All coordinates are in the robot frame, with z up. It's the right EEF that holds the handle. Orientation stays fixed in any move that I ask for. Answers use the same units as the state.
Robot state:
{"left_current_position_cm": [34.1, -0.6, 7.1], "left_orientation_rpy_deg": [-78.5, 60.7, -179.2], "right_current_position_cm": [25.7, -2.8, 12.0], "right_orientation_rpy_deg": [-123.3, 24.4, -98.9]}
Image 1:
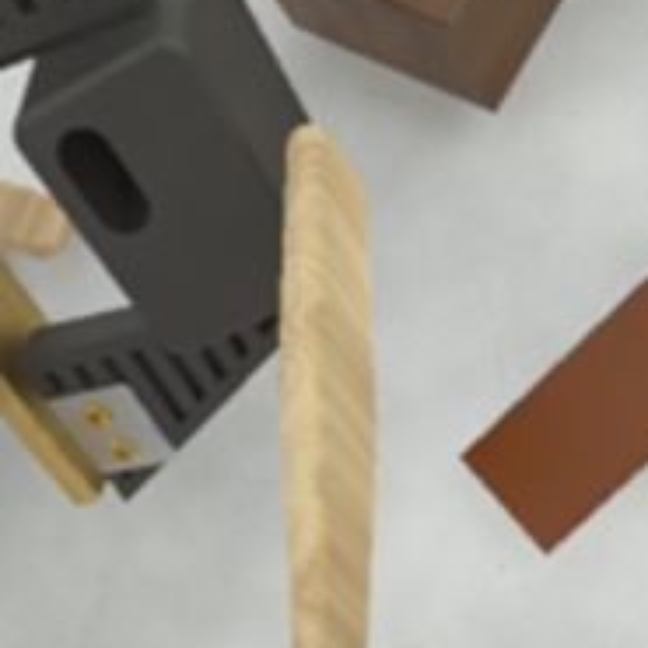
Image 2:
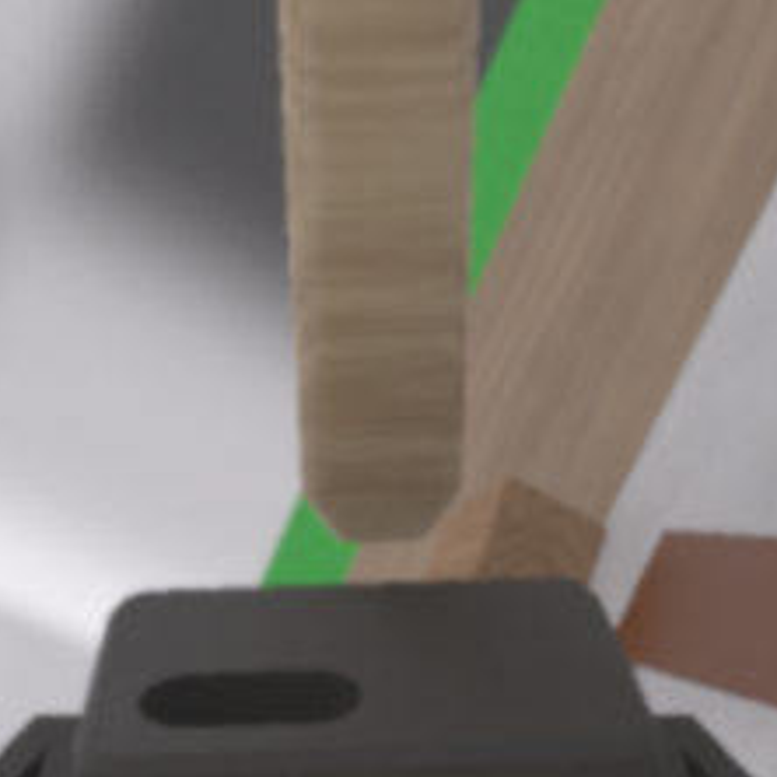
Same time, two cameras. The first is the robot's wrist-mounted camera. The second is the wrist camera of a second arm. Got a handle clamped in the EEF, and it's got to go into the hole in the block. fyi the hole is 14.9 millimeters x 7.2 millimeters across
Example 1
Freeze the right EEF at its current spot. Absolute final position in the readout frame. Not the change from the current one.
[25.7, -2.8, 12.0]
